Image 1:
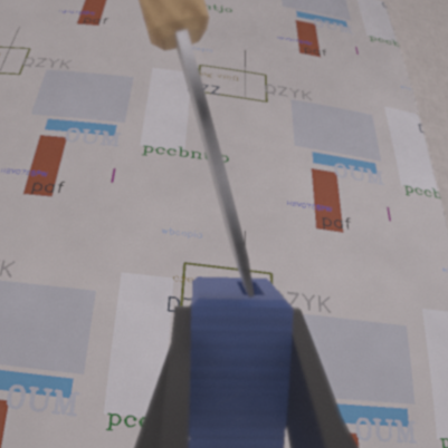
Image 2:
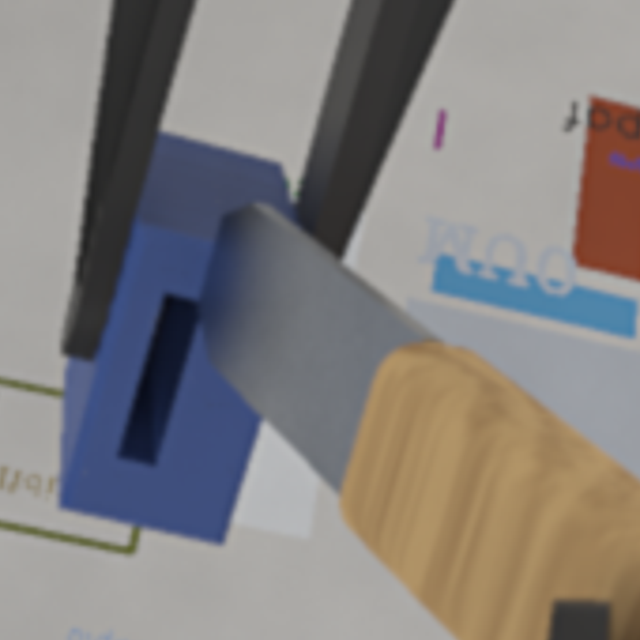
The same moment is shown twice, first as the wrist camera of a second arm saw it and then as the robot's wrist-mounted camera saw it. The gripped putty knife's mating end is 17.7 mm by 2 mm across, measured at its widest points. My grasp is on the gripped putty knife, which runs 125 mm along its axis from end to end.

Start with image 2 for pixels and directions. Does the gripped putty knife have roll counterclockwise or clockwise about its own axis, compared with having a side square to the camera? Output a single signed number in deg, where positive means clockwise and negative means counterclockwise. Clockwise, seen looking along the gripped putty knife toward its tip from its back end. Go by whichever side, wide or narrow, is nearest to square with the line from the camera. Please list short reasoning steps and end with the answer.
Across its tip, its midline runs from [201, 306] to [226, 216]
Square to the camera, that would run from [181, 297] to [245, 226]
So it's rolled about 30° counterclockwise
So: -30
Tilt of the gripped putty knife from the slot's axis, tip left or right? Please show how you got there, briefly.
Tip at [213, 261]
50 mm back along its center line: [403, 432]
If it were straight, that would be at [240, 442]
The difference has a component of 164.6 px right
At about 11.51 px/mm, that's 164.6 / 11.51 = 14.3 mm
Its back end leans asin(14.3 / 50) = 17° that way, so its tip points left
So: left
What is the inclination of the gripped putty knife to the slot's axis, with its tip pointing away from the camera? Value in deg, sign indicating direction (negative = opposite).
-2
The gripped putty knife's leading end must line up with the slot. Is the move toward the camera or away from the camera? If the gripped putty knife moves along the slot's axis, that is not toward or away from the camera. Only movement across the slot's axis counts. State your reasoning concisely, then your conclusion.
Image 2: tip at [213, 261], slot at [159, 380]
Image 1: tip at [248, 291], slot at [249, 287]
Let g be the gap along the axis, d the offset away from image 2's camera, and s the offset to the right in image 2
s ≈ 7.2 mm
In image 2 it looks -12.5 mm out along the axis: 0.37 g + 0.93 d - 0.04 s = -12.5
In image 1 it looks -0.6 mm out along the axis: 0.99 g + 0.13 d - 0.07 s = -0.6
Solving: g = 1.7 mm, d = -13.8 mm
So: away
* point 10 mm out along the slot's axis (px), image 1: [251, 243]
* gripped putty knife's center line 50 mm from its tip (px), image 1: [182, 42]
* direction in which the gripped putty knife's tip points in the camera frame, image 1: [0.26, 0.93, 0.26]
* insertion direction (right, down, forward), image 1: [-0.02, 0.98, 0.20]
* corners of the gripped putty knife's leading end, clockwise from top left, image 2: [221, 215], [230, 217], [205, 307], [197, 305]
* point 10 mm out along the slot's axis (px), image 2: [161, 414]
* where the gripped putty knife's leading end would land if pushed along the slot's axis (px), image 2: [212, 257]
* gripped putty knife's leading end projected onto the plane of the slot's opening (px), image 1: [248, 299]
